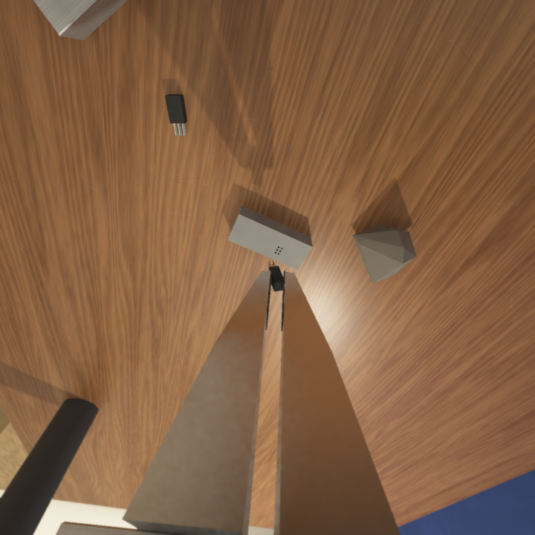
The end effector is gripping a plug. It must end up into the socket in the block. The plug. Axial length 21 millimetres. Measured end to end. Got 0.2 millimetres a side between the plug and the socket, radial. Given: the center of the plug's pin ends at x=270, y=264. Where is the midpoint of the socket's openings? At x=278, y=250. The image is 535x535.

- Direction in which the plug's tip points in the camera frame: [-0.25, -0.67, 0.70]
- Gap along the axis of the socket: 19.6 mm
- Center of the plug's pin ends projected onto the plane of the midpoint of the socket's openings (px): x=271, y=248

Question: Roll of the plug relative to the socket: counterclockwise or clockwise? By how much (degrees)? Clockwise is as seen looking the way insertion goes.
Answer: Can't tell exactly from this view: probably between 14° counterclockwise and 47° counterclockwise. A closer look or another angle would help.

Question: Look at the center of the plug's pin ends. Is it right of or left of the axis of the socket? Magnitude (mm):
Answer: Left, 5.2 mm

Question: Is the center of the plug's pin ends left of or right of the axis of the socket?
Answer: Left

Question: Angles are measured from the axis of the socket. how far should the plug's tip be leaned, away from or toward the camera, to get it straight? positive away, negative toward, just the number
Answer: +8°

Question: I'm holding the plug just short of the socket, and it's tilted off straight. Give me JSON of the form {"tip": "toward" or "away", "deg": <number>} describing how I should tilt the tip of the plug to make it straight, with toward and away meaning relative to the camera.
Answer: {"tip": "away", "deg": 8}

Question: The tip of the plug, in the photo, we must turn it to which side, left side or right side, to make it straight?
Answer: right

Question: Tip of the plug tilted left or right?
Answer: Left
